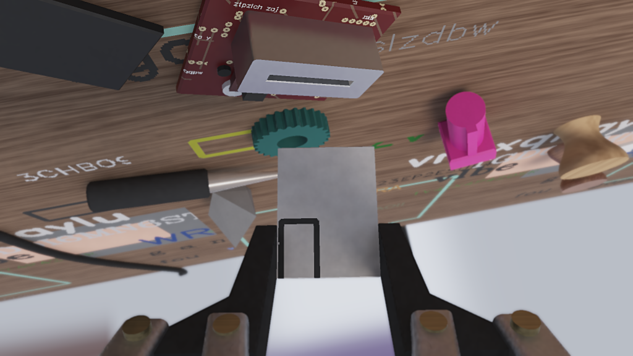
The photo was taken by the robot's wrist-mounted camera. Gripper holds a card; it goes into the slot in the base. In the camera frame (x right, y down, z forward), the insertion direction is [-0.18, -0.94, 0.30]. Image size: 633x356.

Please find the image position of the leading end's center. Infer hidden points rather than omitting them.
(325, 148)
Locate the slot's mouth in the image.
(312, 81)
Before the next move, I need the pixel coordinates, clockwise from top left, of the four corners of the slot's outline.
(270, 75), (354, 81), (349, 86), (266, 80)
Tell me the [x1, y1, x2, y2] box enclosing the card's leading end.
[277, 145, 374, 150]
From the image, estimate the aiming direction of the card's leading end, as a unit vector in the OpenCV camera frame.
[-0.01, -0.96, 0.27]
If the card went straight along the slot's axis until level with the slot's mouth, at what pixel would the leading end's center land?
(312, 81)
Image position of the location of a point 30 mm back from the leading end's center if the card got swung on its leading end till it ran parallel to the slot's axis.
(350, 266)
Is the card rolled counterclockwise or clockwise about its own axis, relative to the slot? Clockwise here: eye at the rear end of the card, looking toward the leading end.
counterclockwise
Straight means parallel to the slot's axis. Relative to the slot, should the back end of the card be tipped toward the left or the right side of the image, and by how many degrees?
Toward the right side, 10 degrees
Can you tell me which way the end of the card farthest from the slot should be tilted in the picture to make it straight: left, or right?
Right
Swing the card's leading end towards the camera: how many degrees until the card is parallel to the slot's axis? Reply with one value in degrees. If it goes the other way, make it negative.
-1
